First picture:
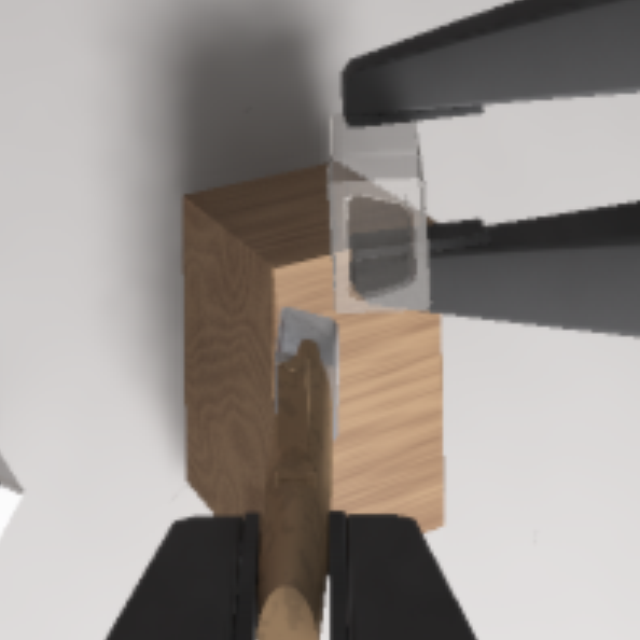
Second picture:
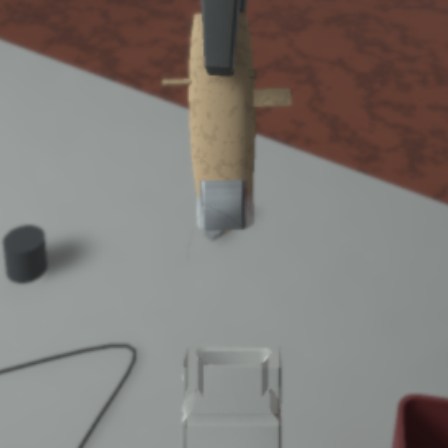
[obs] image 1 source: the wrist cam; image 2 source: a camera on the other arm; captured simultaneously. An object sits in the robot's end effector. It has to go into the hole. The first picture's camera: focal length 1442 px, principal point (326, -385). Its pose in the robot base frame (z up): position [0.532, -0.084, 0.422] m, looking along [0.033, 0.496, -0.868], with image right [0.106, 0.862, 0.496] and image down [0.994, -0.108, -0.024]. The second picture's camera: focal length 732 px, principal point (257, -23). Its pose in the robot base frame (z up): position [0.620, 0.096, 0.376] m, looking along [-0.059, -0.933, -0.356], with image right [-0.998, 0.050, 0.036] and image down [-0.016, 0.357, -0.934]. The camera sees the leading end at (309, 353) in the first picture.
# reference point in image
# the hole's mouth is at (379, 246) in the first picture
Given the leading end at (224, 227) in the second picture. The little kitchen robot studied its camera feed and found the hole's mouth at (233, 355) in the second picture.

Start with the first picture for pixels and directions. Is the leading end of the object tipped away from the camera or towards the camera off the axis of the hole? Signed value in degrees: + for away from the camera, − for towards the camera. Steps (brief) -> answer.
Leading end at (309, 353)
30 mm back along its center line: (294, 550)
If it were straight, that would be at (301, 538)
The difference has a component of 12.7 px away from the camera
At about 11.06 px/mm, that's 12.7 / 11.06 = 1.1 mm
Its back end leans asin(1.1 / 30) = 2° that way, so its leading end points towards the camera
Answer: -2

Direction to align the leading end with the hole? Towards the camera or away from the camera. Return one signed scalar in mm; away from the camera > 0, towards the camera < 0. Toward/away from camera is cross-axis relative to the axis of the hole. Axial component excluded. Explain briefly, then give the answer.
The first picture: leading end at (309, 353), hole at (379, 246)
The second picture: leading end at (224, 227), hole at (233, 355)
Let g be the gap along the axis, d the offset away from the first picture's camera, and s the offset to the right in the first picture
s ≈ -8.1 mm
In the first picture it looks 10.4 mm out along the axis: 0.43 g + 0.9 d + 0.04 s = 10.4
In the second picture it looks 21.5 mm out along the axis: 0.95 g + 0.02 d - 0.3 s = 21.5
Solving: g = 20.0 mm, d = 2.3 mm
Answer: -2.3

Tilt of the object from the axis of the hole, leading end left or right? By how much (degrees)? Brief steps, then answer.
Leading end at (309, 353)
30 mm back along its center line: (294, 550)
If it were straight, that would be at (301, 538)
The difference has a component of 7.6 px left
At about 11.31 px/mm, that's 7.6 / 11.31 = 0.7 mm
Its back end leans asin(0.7 / 30) = 1° that way, so its leading end points right
Answer: Right, 1 deg
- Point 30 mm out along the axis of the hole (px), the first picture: (386, 384)
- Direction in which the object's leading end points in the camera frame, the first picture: [0.03, -0.07, 1.00]
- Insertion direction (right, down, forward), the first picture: [0.01, -0.03, 1.00]
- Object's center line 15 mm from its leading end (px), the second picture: (223, 146)
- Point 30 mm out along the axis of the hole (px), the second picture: (234, 177)
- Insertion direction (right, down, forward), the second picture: [-0.01, 0.99, -0.17]
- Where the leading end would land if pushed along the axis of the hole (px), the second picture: (223, 340)
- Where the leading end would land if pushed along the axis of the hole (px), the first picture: (313, 264)

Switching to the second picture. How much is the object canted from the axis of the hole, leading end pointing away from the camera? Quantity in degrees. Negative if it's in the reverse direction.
-1
